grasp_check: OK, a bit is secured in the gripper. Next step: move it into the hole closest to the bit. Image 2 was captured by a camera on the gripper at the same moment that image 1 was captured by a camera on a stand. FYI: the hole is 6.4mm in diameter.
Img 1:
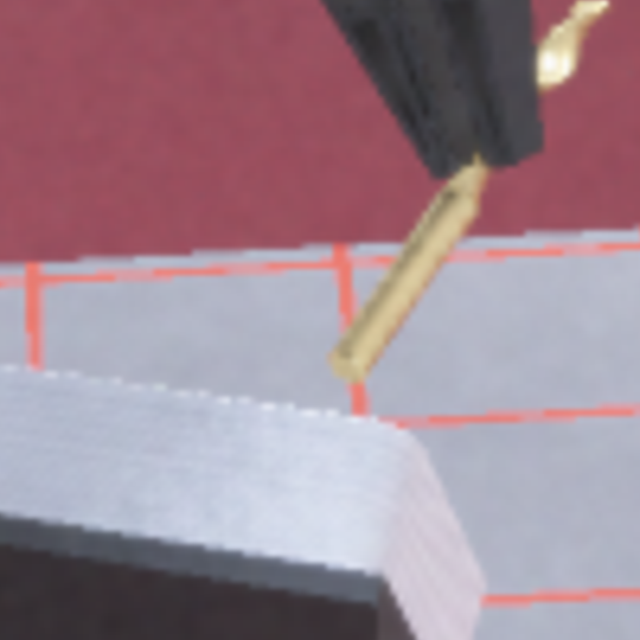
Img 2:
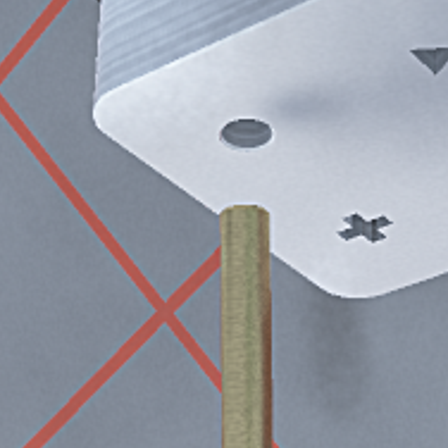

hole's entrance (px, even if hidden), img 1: [333, 458]
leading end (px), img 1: [345, 369]
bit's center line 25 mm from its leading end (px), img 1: [431, 242]
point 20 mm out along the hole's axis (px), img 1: [369, 323]
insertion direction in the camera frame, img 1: [-0.26, 0.94, -0.23]
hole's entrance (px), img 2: [247, 135]
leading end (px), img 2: [244, 208]
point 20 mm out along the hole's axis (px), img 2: [245, 274]
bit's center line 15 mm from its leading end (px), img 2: [246, 333]
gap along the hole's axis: 12.1 mm
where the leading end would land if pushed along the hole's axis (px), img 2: [245, 125]
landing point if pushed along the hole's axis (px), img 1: [323, 452]

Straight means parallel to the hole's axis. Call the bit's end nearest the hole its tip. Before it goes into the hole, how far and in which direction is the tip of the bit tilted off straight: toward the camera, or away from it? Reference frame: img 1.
14° toward the camera

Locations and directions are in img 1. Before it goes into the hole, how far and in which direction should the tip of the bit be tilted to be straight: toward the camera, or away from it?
14° away from the camera

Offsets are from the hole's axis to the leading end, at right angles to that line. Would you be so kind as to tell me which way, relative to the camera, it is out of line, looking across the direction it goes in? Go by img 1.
Toward the camera

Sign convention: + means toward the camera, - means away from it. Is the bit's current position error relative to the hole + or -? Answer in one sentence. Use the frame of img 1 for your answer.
The error is +.

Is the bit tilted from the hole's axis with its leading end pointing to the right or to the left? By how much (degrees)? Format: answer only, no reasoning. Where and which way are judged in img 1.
16° left

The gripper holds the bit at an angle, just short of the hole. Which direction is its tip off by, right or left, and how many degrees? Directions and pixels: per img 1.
Left, 16 degrees

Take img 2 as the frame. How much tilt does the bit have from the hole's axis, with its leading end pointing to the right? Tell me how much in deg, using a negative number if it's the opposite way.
-1
